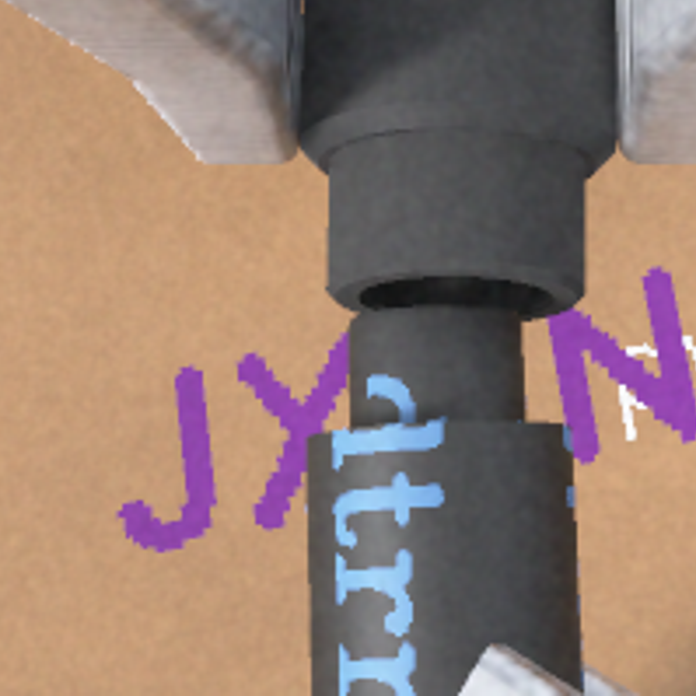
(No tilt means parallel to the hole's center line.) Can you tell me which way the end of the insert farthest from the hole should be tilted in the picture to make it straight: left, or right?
Left
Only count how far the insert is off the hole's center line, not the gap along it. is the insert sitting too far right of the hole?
no
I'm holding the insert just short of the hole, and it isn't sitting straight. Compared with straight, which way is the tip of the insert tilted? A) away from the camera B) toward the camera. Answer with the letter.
B
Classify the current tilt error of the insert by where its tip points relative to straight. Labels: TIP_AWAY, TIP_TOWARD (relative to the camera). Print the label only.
TIP_TOWARD
